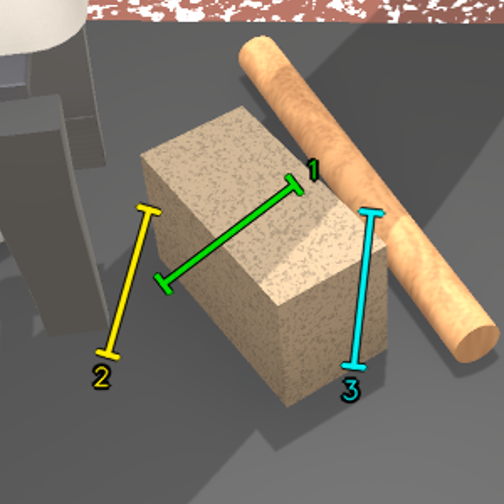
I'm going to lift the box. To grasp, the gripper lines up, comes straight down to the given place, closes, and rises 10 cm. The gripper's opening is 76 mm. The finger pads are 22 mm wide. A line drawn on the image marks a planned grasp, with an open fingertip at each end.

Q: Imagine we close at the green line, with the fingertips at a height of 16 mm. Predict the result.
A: It's held firmly, and lifts cleanly.
